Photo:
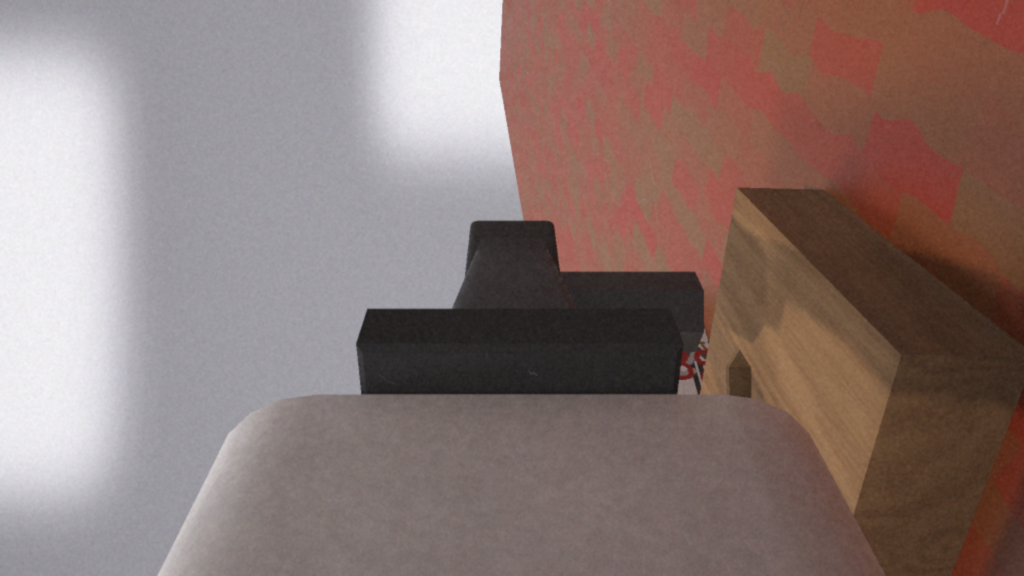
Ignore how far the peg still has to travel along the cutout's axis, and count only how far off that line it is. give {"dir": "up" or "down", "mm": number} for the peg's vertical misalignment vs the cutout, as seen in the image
{"dir": "up", "mm": 17}
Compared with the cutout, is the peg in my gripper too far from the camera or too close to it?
It's too close to the camera.
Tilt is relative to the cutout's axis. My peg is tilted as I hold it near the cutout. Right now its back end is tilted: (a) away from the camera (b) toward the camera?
a
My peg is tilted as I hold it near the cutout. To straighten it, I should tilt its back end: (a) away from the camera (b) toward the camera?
b
